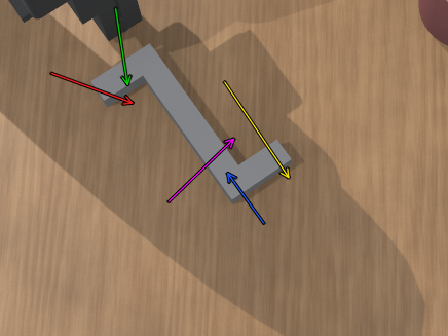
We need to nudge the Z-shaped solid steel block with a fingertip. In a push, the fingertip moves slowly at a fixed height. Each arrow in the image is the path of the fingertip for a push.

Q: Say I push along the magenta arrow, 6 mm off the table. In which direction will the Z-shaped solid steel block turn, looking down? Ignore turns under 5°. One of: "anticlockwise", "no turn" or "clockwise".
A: anticlockwise
